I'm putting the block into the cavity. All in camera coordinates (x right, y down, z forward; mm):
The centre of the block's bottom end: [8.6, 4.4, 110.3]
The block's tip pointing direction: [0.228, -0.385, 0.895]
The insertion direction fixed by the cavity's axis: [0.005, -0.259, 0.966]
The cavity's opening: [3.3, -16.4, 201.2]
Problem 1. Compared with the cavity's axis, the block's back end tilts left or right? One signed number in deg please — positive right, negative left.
-13
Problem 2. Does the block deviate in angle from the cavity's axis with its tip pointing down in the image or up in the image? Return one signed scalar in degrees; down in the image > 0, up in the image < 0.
-8
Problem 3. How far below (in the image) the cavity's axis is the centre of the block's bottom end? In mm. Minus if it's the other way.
-3
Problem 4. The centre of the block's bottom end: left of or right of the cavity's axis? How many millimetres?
Right, 6 mm
